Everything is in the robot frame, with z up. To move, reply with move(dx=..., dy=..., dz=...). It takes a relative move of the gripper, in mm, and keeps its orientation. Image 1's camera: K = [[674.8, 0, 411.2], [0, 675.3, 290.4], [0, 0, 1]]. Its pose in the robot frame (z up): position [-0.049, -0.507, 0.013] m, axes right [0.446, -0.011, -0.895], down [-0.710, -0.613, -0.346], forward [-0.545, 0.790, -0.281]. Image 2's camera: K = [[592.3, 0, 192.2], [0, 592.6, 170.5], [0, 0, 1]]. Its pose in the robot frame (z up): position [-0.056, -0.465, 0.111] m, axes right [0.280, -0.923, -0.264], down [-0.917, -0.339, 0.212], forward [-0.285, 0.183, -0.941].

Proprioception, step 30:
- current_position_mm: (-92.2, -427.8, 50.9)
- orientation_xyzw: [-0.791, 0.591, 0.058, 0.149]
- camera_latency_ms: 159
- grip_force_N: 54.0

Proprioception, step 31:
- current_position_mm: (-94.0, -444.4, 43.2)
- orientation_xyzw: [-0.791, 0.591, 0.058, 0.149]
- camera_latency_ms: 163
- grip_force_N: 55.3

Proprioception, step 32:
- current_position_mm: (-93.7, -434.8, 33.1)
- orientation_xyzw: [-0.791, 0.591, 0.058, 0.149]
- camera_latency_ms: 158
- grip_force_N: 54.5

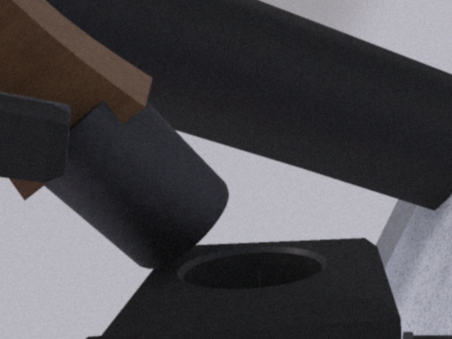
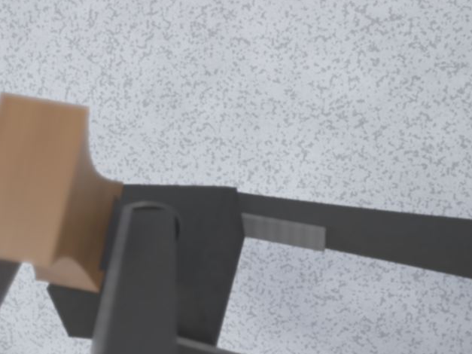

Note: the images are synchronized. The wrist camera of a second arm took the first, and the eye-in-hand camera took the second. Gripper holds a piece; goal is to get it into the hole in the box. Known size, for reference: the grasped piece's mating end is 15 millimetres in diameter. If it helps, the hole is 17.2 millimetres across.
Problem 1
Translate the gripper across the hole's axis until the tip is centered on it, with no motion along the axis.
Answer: move(dx=4.8, dy=-2.5, dz=-7.5)
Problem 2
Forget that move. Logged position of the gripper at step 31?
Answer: (-94.0, -444.4, 43.2)
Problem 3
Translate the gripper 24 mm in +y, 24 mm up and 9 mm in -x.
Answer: move(dx=-9.0, dy=24.0, dz=24.0)
